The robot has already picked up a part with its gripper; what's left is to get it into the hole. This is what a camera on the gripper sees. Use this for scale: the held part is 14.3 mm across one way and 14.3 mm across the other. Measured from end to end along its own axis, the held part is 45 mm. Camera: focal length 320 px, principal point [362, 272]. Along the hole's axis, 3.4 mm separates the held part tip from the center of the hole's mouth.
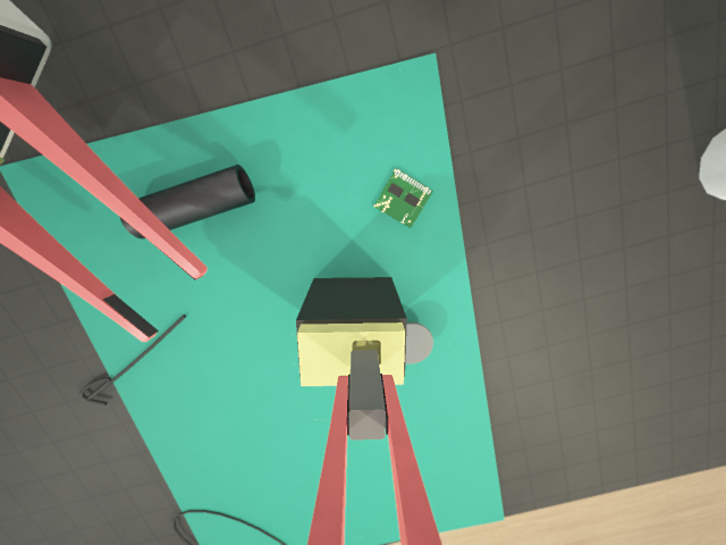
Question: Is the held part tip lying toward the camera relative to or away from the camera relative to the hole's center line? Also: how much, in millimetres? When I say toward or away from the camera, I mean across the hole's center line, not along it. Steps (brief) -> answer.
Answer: Leading end at [364, 362], hole at [366, 353]
Gap along the axis ≈ 3.4 mm
Pushed straight in, it lands at [364, 358]
Its miss has a component of 5.1 px away from the camera
Scale that way ≈ 1.64 px/mm
Offset = 5.1 / 1.64 = 3.1 mm
=> 3.1 mm away

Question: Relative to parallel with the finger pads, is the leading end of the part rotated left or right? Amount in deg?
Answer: 0°

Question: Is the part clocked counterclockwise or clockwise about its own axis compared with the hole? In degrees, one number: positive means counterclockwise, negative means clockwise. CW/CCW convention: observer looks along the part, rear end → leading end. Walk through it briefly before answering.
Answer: Across its leading end, its midline runs from [350, 362] to [377, 361]
Matched to the hole, that would run from [350, 362] to [377, 361]
So it's rolled about 0°
=> 0

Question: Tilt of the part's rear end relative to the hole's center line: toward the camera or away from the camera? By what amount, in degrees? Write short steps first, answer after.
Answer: If it were straight, the part would be seen about 32° from end-on
It's seen about 32° from end-on
Its rear end leans 32 - 32 = 0°
=> 0°

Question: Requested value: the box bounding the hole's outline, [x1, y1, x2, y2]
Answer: [352, 340, 381, 366]

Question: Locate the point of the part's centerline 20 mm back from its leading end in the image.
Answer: [365, 385]

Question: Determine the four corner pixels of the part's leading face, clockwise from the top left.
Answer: [350, 350], [377, 349], [377, 373], [351, 374]

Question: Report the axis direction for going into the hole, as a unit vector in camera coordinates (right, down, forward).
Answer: [-0.02, -0.28, 0.96]

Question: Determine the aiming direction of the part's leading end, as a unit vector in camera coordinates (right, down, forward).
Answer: [-0.02, -0.28, 0.96]

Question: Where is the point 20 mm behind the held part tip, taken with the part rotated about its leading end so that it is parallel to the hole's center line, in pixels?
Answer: [365, 385]
